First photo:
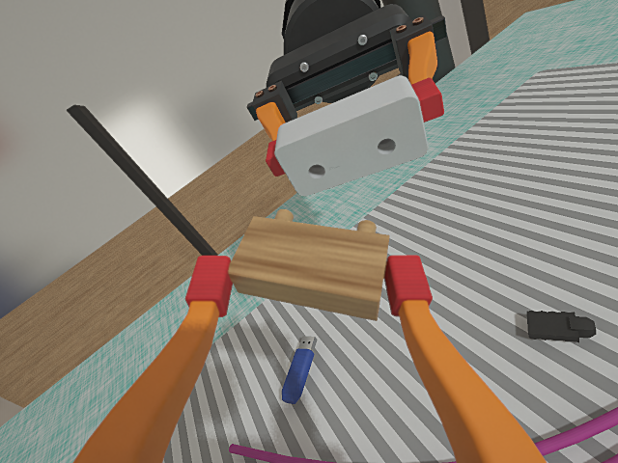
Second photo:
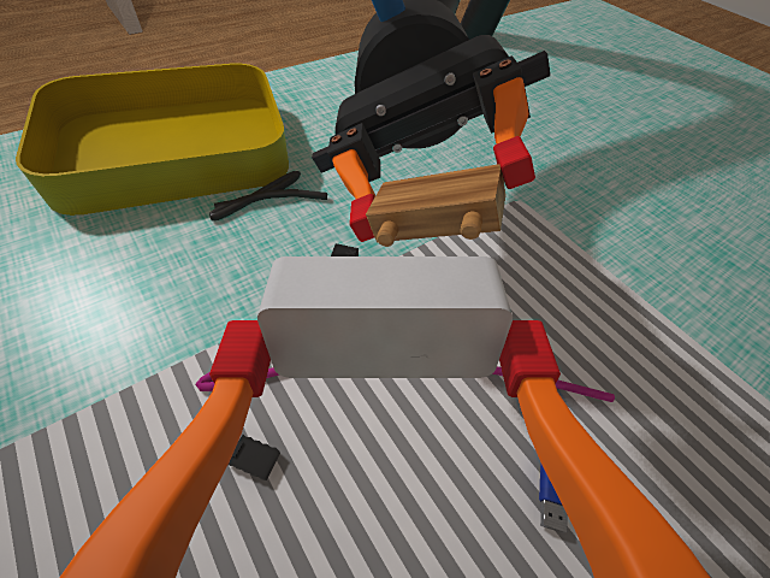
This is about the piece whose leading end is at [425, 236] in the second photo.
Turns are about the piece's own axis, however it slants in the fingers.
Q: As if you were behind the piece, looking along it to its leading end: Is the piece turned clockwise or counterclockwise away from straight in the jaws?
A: Counterclockwise
